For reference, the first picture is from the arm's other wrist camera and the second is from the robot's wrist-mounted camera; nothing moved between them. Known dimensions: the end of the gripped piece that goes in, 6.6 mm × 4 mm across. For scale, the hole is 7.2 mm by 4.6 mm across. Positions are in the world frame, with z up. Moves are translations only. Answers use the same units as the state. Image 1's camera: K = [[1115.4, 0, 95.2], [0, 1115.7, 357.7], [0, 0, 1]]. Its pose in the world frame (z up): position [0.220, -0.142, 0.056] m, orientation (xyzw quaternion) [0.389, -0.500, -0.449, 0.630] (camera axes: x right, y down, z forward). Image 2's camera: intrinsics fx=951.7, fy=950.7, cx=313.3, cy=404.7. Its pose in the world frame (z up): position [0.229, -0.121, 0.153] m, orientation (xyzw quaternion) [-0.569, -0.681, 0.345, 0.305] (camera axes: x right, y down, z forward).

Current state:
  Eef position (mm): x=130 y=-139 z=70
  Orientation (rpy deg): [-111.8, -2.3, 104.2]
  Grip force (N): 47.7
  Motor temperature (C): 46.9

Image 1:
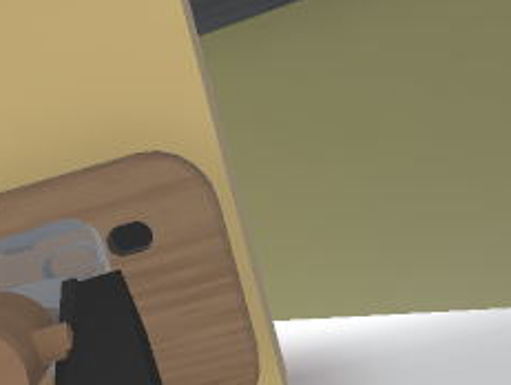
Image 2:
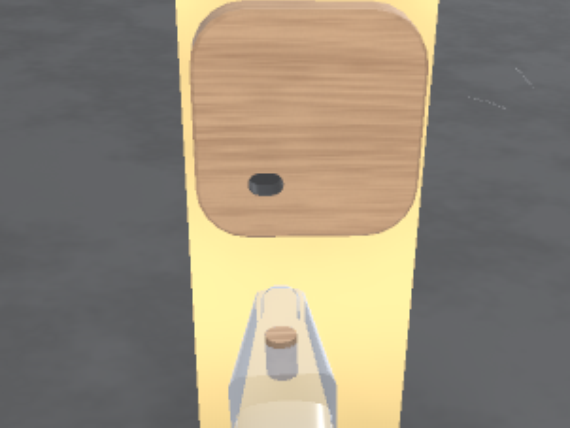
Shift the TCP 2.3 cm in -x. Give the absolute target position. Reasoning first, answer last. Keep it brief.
Now at x=130 y=-139 z=70
Move by x=-23 y=0 z=0
x: 130 - 23 = 107
y: -139 + 0 = -139
z: 70 + 0 = 70
Answer: x=107 y=-139 z=70

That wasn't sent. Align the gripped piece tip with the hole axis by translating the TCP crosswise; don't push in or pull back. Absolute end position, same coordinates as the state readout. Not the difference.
x=130 y=-140 z=74
